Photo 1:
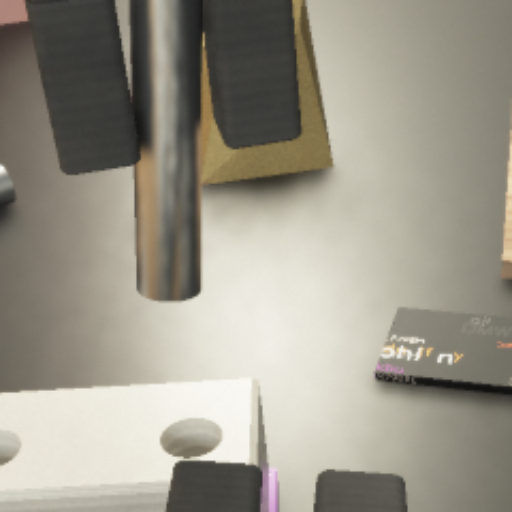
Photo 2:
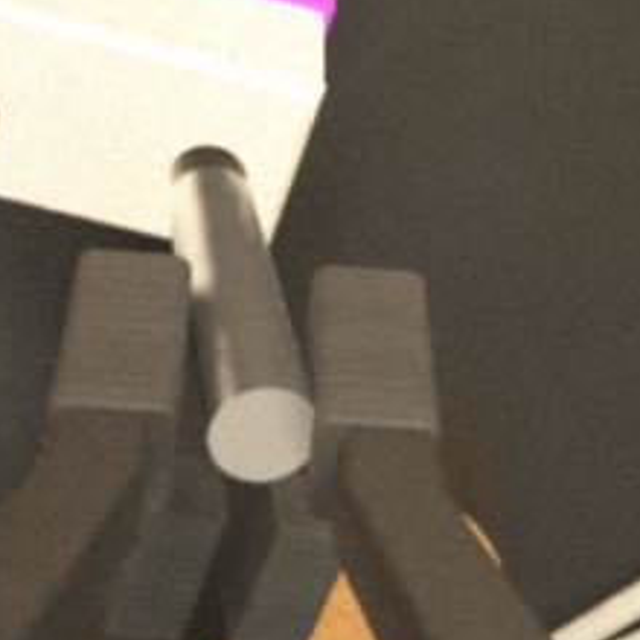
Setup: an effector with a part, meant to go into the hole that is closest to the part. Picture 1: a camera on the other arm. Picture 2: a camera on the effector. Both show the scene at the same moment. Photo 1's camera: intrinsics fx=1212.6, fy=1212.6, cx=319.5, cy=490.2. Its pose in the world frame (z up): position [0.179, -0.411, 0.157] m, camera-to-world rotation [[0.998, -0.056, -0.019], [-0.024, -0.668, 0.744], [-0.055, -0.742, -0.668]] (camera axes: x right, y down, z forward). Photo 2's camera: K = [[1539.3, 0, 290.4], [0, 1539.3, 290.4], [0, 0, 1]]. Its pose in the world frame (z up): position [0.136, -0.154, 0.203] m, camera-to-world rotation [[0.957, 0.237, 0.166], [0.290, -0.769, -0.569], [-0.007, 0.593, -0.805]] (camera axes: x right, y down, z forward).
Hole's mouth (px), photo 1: [191, 437]
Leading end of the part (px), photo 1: [169, 289]
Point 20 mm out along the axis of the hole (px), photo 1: [174, 335]
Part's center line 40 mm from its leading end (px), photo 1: [166, 19]
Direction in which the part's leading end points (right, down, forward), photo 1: [-0.06, 0.84, 0.54]
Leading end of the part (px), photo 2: [210, 206]
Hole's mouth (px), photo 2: [208, 178]
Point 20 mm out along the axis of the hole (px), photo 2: [199, 267]
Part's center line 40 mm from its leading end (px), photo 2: [255, 396]
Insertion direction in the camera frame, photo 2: [0.01, -0.59, 0.81]
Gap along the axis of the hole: 21.8 mm
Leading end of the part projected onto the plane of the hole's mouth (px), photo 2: [219, 111]
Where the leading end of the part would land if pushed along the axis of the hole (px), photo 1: [187, 399]
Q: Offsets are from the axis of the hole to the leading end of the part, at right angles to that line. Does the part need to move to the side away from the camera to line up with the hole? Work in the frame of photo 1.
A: No
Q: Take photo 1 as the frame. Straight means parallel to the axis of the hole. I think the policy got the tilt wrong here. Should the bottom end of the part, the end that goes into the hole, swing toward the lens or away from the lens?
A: away
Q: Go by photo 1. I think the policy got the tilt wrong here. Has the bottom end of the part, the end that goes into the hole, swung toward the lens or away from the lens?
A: toward
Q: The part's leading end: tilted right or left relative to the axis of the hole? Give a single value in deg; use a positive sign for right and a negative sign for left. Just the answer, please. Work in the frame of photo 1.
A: -8
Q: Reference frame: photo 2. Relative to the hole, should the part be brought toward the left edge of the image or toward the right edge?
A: It should be brought toward the left edge.
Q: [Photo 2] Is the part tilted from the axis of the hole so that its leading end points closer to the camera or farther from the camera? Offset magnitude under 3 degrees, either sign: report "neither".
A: Farther
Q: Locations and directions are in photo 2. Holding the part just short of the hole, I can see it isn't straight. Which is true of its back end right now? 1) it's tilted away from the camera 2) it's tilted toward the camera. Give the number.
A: 2
